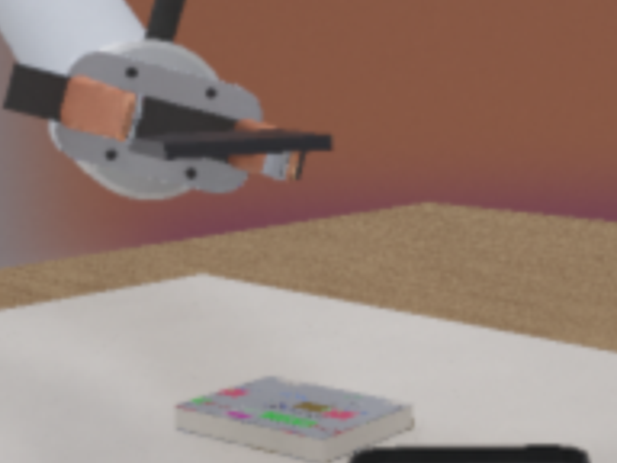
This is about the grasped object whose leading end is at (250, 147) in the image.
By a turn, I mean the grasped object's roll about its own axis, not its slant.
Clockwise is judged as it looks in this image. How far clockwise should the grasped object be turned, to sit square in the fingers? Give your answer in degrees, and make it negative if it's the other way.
+17.0
